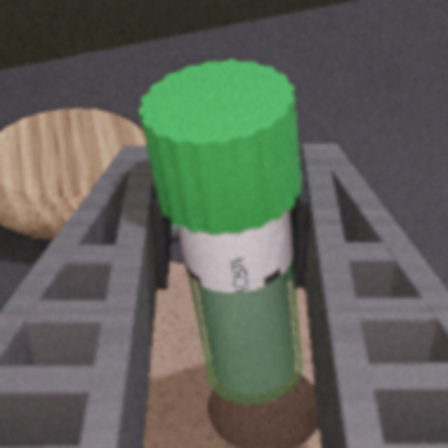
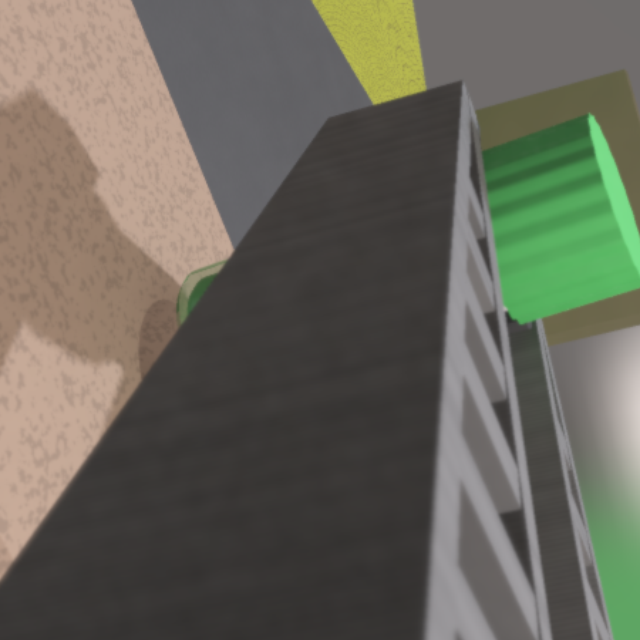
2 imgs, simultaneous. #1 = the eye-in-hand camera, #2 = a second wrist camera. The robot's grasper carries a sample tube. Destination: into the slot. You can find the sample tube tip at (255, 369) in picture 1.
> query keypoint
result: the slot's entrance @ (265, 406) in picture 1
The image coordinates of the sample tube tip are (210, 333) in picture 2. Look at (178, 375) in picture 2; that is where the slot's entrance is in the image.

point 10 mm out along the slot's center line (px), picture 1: (266, 365)
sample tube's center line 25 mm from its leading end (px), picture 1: (239, 259)
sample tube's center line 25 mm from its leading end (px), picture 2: (390, 274)
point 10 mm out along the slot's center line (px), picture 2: (253, 357)
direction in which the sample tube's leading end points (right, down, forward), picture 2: [-0.92, 0.31, 0.25]
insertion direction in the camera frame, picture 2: [-0.95, 0.25, 0.17]
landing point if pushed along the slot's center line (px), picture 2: (180, 341)
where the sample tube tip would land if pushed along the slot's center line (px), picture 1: (254, 385)
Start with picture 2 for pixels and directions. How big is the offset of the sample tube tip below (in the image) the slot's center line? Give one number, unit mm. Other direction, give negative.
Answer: -4
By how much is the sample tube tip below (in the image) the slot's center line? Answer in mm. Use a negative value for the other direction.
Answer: -4
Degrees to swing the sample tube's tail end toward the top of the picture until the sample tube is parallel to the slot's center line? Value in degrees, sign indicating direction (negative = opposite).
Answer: -4
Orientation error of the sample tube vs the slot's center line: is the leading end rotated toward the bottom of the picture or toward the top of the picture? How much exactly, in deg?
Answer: down, 4 degrees
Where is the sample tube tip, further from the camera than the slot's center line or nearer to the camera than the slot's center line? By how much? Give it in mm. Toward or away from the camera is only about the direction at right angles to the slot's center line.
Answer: further, 2 mm
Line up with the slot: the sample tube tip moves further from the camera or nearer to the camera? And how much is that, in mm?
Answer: nearer, 2 mm
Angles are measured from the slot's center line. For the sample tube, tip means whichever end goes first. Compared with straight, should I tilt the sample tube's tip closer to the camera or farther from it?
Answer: Closer to the camera.
